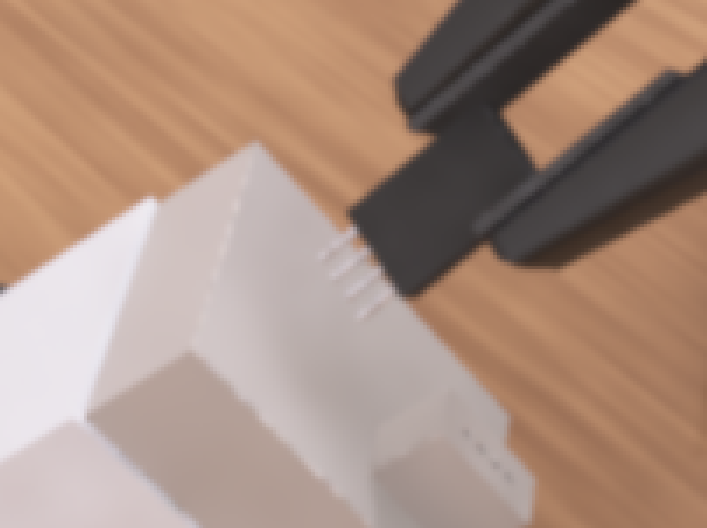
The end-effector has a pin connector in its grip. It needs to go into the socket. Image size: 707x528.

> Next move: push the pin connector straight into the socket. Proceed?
Not yet. Tilt the pin connector's rear end 7° down in the image and 4° towards the camera, pivoting on its tip. Turn it 39° counterclockwise, as seen from its rear end. Move the pin connector 23.8 mm down in the image and 16.0 mm away from the camera. Then guide it straight in.
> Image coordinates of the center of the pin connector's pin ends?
(341, 288)
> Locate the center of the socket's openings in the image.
(489, 455)
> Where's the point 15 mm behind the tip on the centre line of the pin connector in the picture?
(445, 203)
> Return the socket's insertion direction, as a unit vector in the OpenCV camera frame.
[-0.82, 0.42, 0.39]
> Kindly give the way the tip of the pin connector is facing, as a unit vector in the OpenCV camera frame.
[-0.77, 0.55, 0.33]
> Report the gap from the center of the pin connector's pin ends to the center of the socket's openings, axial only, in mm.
2.7
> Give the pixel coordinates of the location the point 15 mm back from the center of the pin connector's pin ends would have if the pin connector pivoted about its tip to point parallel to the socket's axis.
(452, 220)
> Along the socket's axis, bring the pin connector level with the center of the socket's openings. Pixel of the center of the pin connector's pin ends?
(321, 300)
